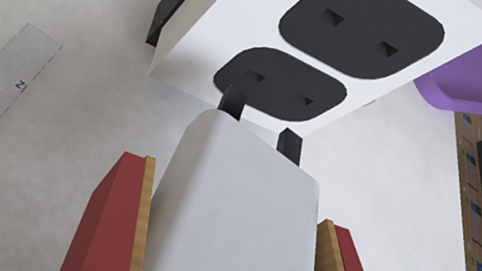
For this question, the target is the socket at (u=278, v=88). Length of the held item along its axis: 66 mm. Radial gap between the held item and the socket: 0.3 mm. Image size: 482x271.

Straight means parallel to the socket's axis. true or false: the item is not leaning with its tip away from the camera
false
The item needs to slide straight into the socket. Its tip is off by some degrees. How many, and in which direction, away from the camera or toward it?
19.3 degrees, away from the camera.
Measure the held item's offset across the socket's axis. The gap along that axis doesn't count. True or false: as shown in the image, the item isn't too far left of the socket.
False
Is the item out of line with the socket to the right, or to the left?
left
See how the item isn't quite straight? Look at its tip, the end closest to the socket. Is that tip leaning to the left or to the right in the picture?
Right
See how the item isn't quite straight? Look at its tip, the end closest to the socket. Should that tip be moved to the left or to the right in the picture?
Left
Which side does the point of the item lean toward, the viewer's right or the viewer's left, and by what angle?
The viewer's right, 6.5°
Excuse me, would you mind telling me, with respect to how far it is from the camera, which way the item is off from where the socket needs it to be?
Too near the camera
